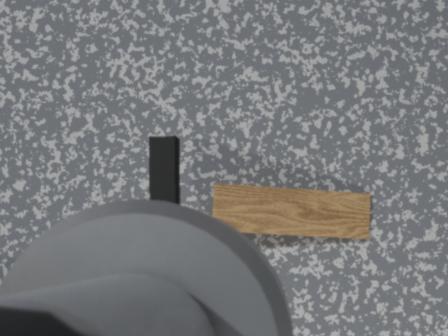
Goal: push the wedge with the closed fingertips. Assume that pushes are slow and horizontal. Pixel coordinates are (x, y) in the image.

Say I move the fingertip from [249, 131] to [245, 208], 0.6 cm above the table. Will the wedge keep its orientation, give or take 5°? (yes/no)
no

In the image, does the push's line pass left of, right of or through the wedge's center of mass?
Left of it

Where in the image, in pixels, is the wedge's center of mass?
[273, 211]

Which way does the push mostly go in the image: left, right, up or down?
down
